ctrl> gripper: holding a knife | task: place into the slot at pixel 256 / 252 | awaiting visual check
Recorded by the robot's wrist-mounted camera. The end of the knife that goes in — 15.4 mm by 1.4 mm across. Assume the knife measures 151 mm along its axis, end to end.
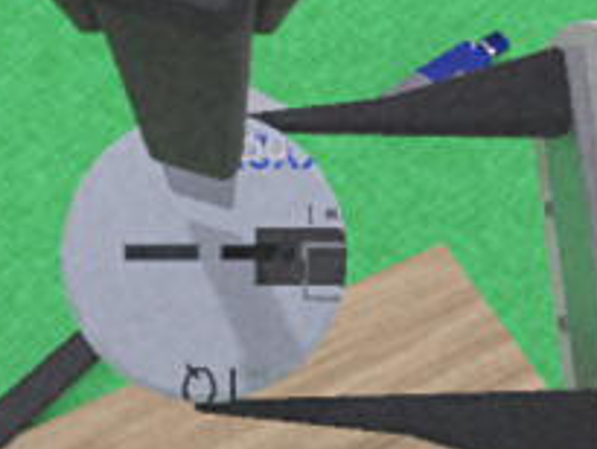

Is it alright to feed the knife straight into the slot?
No. Roll the knife 16 deg anticlockwise, as seen from its rear end. Move the knife 13.0 mm to the right and 10.9 mm toward the bottom of the picture. Then guide it straight in.
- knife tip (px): (203, 200)
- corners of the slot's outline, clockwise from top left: (219, 245), (292, 245), (293, 260), (219, 260)
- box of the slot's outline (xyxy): [219, 245, 293, 260]
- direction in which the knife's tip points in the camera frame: [0.03, 0.32, 0.95]
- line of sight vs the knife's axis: 9 deg
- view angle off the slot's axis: 7 deg

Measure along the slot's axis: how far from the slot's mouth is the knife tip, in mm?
Can't tell exactly when looking along the axis: roughly 2 to 29 mm. A look from the side would help.
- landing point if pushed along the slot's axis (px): (202, 207)
